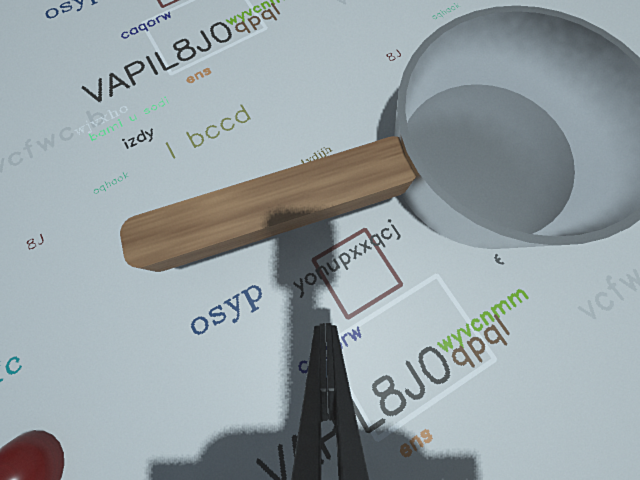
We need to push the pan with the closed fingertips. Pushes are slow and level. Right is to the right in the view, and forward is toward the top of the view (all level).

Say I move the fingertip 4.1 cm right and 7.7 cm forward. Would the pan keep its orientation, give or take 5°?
No
